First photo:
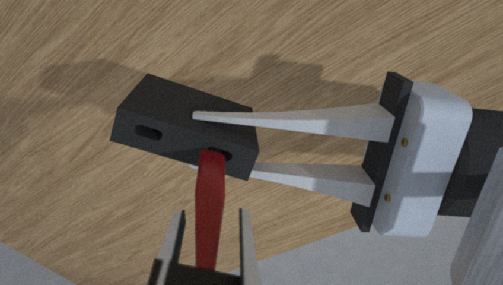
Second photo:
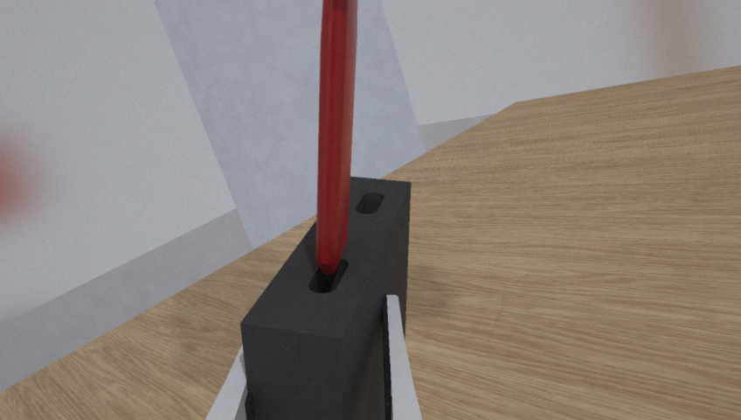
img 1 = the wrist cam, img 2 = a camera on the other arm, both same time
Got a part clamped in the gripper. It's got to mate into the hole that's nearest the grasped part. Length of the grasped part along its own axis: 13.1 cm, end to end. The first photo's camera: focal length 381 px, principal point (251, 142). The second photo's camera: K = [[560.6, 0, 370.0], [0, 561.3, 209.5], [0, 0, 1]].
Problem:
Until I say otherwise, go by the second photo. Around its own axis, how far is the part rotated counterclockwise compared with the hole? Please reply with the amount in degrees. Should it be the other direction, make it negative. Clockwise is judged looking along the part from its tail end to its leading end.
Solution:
2
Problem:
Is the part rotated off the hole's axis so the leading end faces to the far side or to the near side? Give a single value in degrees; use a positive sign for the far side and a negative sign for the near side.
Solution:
1
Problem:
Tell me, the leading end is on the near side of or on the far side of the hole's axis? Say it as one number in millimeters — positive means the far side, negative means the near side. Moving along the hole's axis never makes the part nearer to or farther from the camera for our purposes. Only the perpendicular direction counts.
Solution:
3.3
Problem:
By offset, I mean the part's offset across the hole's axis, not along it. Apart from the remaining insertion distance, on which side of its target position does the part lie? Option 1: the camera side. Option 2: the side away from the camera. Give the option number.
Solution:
2
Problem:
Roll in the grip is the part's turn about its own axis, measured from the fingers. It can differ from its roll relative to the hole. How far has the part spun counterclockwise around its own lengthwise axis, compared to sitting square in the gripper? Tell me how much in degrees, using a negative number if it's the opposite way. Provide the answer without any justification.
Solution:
-18
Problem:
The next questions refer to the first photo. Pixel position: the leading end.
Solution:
(212, 153)
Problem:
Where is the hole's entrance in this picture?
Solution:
(219, 154)
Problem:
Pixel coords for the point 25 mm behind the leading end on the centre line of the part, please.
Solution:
(211, 173)
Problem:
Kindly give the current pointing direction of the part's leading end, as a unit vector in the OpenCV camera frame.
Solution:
[-0.07, -0.35, 0.94]
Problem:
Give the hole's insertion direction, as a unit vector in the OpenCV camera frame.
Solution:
[-0.05, -0.40, 0.92]
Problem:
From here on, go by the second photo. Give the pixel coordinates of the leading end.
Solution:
(331, 265)
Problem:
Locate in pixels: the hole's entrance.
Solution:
(329, 274)
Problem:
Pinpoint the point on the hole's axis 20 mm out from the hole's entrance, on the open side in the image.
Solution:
(326, 182)
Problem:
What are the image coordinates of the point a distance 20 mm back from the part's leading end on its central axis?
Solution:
(334, 175)
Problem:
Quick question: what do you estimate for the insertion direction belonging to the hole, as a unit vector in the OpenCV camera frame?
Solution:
[-0.01, 0.91, 0.42]
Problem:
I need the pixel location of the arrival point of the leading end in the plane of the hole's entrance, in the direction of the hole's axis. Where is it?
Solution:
(331, 266)
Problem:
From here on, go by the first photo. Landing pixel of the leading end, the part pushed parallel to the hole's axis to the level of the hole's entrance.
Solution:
(212, 153)
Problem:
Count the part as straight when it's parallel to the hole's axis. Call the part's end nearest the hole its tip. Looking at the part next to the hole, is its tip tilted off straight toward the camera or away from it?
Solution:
Its tip is tilted off away from the camera.
